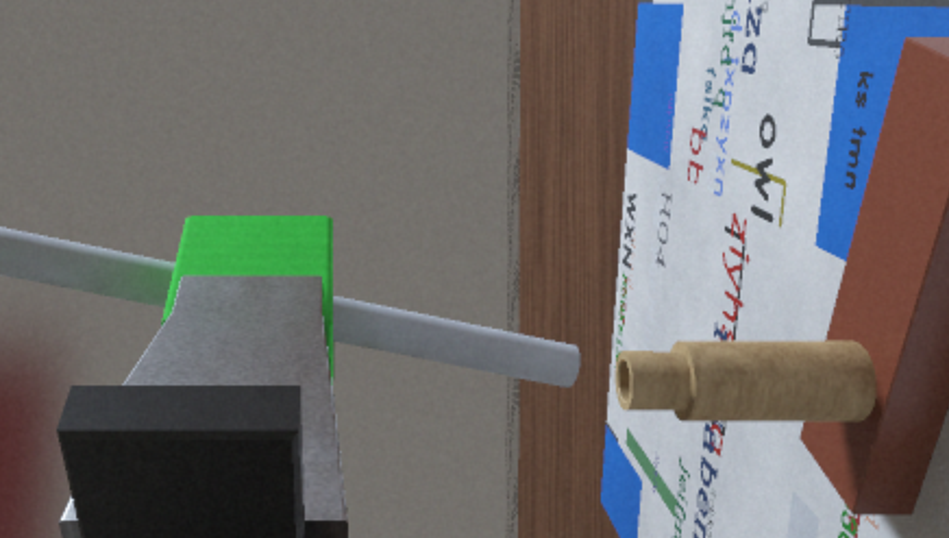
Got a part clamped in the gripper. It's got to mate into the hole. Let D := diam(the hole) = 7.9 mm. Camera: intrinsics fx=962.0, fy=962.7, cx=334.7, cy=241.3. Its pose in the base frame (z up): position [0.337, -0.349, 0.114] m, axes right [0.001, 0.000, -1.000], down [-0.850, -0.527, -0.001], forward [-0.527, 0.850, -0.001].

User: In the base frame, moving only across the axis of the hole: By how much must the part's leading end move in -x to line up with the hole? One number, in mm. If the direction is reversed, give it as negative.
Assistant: 17
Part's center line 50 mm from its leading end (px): [286, 308]
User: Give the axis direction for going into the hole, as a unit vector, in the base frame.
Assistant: [0.00, 0.00, -1.00]
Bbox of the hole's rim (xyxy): [617, 360, 629, 401]
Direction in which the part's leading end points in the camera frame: [0.97, 0.21, 0.15]
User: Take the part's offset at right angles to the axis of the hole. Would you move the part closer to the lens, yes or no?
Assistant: No
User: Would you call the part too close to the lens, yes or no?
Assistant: Yes
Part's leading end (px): [570, 366]
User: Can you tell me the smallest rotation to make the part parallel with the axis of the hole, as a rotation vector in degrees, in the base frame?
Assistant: [-1, -15, 0]
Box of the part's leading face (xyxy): [561, 345, 580, 387]
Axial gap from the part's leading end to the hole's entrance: 16 mm
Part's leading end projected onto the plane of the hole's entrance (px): [664, 366]
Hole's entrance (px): [623, 380]
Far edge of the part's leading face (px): [561, 365]
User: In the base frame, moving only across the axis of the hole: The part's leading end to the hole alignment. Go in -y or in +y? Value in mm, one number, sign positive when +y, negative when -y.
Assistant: 17
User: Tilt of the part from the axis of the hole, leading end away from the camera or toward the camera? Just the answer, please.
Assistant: Away
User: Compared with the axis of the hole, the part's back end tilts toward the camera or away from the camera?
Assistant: Toward
